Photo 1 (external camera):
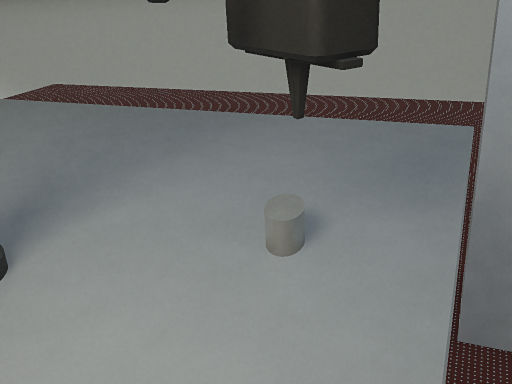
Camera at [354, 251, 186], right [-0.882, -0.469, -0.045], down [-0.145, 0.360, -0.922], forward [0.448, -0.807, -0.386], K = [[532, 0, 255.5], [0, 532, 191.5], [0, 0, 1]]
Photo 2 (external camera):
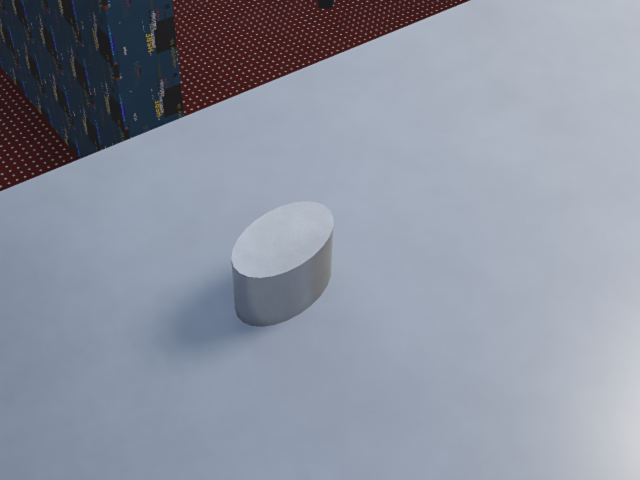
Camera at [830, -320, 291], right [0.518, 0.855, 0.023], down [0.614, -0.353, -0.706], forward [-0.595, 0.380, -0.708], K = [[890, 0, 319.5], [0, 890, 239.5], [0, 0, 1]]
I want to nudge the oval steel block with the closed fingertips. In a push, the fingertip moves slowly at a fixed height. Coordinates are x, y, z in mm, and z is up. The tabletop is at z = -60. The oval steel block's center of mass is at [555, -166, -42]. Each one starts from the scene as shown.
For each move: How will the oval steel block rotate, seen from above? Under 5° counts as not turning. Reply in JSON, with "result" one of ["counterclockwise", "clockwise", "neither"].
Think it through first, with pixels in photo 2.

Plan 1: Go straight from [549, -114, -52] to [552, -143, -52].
Center of mass: [283, 263]
Path: [360, 234] to [319, 257]
The line of the push goes through the center of mass.
That leaves almost no lever to turn it.
Answer: {"result": "neither"}

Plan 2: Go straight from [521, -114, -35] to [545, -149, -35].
Center of mass: [283, 263]
Path: [334, 182] to [302, 231]
Looking along the push, its line passes 2 mm left of the center of mass.
That leaves almost no lever to turn it.
Answer: {"result": "neither"}

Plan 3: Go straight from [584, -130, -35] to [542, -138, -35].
Center of mass: [283, 263]
Path: [374, 265] to [316, 220]
Looking along the push, its line passes 29 mm right of the center of mass.
Pushing on the right turns it counterclockwise.
Answer: {"result": "counterclockwise"}

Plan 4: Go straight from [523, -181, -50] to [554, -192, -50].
Center of mass: [283, 263]
Path: [230, 246] to [238, 291]
Looking along the push, its line passes 25 mm right of the center of mass.
Pushing on the right turns it counterclockwise.
Answer: {"result": "counterclockwise"}

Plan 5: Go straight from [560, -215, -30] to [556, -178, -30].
Center of mass: [283, 263]
Path: [199, 289] to [262, 256]
Looking along the push, its line passes 1 mm left of the center of mass.
That leaves almost no lever to turn it.
Answer: {"result": "neither"}
